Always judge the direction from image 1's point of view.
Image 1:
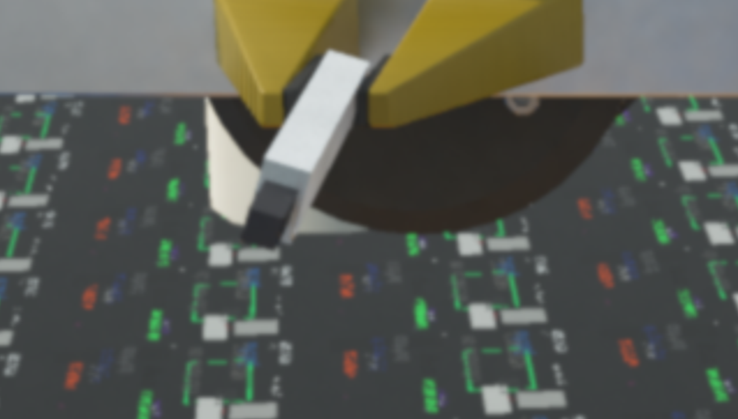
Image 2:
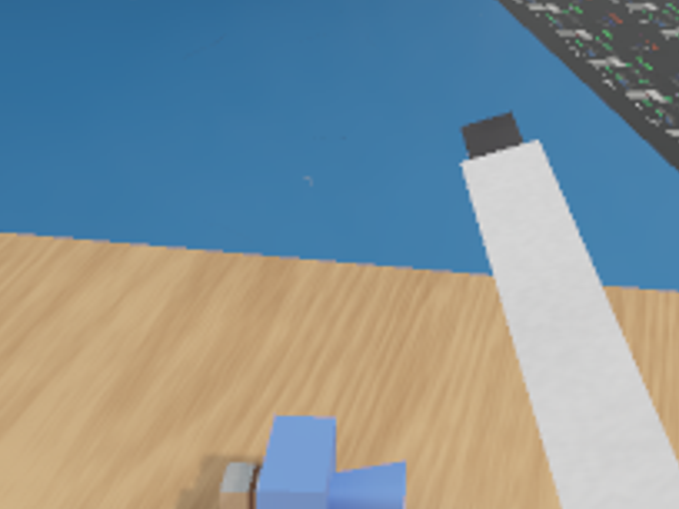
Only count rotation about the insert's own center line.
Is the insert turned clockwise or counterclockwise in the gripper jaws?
clockwise
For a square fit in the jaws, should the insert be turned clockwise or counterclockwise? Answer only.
counterclockwise
